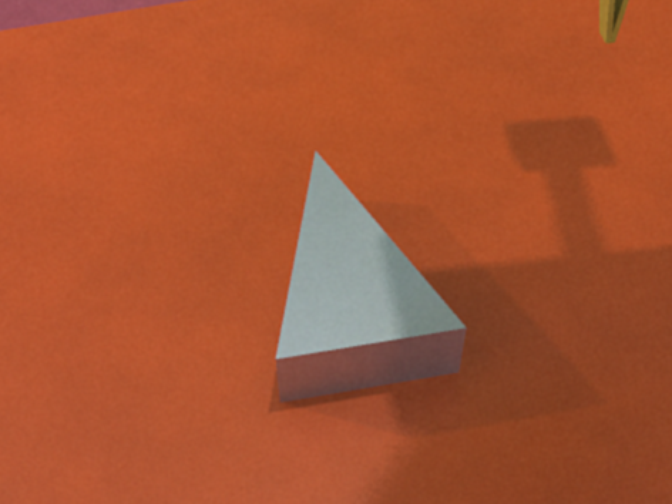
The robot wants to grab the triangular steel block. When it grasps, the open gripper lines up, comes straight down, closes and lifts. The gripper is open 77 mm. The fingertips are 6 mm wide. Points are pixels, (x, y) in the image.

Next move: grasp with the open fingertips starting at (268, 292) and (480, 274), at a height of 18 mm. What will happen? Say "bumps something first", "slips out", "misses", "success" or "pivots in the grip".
success
